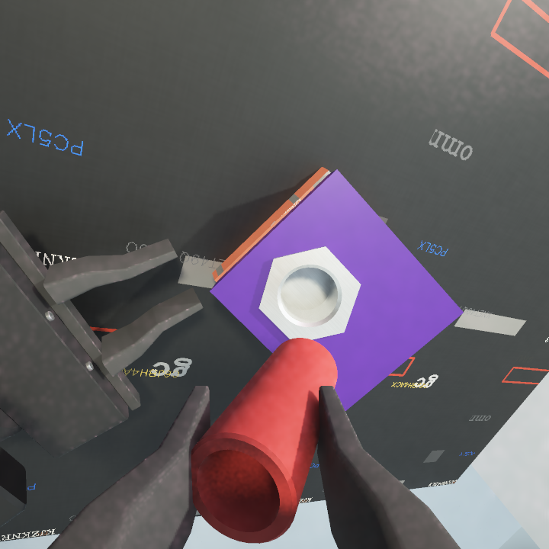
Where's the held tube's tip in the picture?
[303, 370]
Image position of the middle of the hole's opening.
[309, 296]
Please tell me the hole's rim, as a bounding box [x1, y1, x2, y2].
[280, 268, 338, 323]
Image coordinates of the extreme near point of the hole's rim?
[302, 269]
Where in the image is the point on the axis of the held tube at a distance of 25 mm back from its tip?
[285, 403]
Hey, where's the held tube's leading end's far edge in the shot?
[310, 402]
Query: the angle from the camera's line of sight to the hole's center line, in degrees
16
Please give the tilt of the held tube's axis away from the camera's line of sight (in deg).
27
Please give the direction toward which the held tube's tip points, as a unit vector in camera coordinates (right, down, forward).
[0.30, -0.15, 0.94]
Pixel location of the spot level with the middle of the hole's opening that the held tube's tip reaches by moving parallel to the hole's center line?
[294, 318]
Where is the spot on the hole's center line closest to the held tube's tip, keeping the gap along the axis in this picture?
[326, 339]
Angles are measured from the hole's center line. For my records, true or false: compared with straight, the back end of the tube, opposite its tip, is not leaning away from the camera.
True
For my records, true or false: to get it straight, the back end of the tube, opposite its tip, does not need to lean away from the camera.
False
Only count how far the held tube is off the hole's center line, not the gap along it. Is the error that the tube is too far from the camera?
Yes
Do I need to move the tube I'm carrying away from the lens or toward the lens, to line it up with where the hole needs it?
I need to move it toward the lens.
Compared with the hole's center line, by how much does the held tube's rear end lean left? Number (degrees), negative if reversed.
+16
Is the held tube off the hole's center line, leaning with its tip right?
Yes
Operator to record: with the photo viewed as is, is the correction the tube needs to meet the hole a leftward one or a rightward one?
Rightward
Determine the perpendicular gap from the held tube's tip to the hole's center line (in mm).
15
